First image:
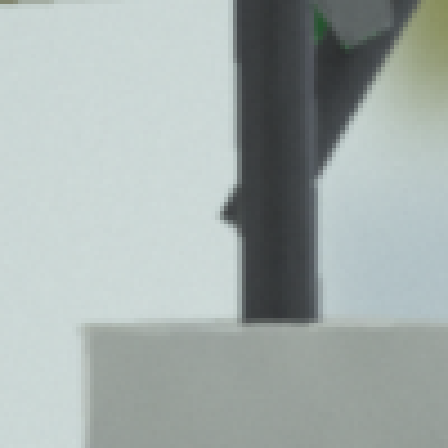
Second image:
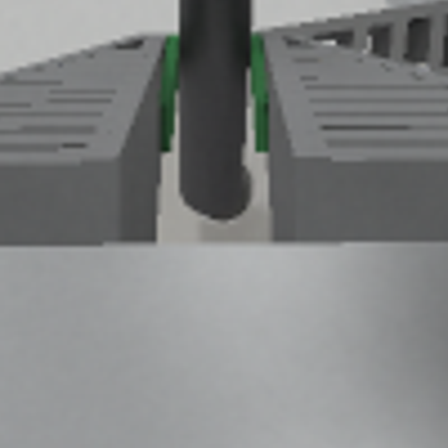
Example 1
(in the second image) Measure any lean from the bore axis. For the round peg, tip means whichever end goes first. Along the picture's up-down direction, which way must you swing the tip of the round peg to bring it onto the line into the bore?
Upward

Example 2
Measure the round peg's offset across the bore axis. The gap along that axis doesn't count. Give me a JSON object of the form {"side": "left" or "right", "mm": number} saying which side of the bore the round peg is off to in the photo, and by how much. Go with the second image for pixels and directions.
{"side": "left", "mm": 1.4}

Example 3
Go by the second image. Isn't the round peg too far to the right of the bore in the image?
No
